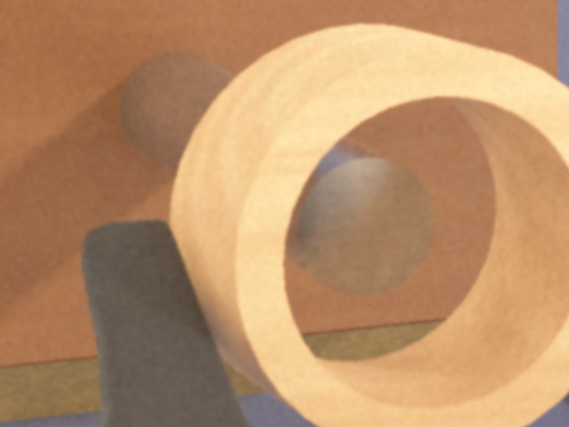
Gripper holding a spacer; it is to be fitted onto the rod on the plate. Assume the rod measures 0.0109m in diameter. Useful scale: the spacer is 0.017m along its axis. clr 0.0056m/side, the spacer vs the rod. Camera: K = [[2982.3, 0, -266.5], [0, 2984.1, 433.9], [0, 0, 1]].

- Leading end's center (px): x=355, y=217
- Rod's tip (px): x=366, y=227
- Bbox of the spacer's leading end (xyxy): [170, 24, 538, 404]
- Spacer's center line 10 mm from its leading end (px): x=402, y=238
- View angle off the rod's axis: 21°
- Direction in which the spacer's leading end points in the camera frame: [-0.14, -0.22, 0.97]

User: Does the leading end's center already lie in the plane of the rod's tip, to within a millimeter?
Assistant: No
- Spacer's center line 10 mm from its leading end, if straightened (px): x=398, y=244
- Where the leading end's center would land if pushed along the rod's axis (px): x=329, y=201

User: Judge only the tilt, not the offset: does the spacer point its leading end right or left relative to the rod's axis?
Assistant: Left

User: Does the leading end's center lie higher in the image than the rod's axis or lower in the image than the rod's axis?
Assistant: Higher

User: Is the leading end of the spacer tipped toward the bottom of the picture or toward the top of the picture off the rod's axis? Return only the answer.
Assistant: Down

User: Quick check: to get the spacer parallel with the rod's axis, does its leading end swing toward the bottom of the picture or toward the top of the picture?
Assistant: Up

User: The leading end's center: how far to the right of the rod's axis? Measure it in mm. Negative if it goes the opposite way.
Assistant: -3.0

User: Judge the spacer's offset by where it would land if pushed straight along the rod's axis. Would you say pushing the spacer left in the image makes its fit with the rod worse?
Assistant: Yes
